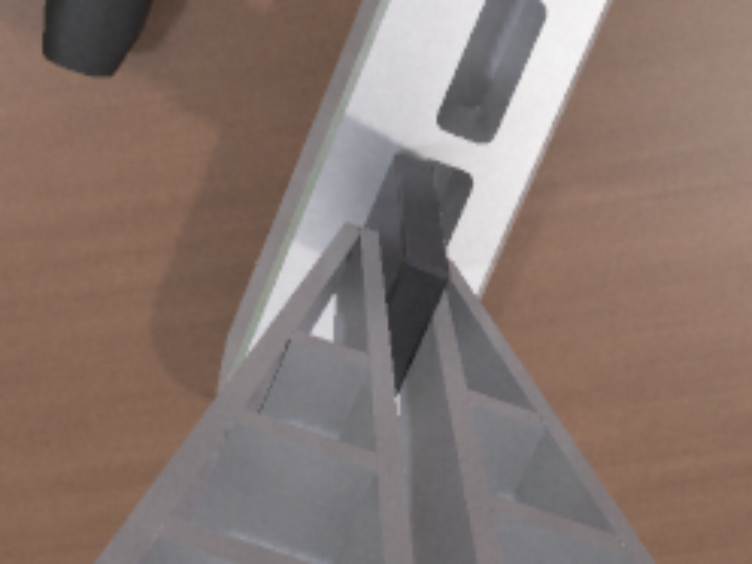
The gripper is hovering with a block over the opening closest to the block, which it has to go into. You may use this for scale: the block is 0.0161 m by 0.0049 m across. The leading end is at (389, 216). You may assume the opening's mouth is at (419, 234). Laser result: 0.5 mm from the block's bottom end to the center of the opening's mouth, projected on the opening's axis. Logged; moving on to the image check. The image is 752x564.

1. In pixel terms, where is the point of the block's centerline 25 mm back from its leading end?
(397, 328)
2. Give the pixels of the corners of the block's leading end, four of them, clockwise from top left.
(397, 155), (428, 167), (381, 276), (351, 265)
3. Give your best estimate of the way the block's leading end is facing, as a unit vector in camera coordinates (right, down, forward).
[0.00, -0.24, 0.97]
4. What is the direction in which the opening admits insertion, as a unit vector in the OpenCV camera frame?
[0.00, -0.20, 0.98]
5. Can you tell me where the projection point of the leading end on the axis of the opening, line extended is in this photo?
(420, 235)
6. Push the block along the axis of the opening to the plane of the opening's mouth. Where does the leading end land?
(389, 215)
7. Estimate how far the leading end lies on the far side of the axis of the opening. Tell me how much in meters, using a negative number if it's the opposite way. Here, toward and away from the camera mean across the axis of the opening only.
-0.0028
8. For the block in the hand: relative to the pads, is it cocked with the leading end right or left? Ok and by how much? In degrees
0 degrees
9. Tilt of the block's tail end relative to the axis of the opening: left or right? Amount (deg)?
0 degrees
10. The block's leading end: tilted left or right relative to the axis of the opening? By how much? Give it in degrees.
0 degrees
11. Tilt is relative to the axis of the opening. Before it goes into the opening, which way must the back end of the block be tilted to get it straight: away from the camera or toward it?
The back end must be tilted 2° toward the camera.
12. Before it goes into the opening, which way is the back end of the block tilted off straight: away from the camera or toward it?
The back end is tilted 2° away from the camera.
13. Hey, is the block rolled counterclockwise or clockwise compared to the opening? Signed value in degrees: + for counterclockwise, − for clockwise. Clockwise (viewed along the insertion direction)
0
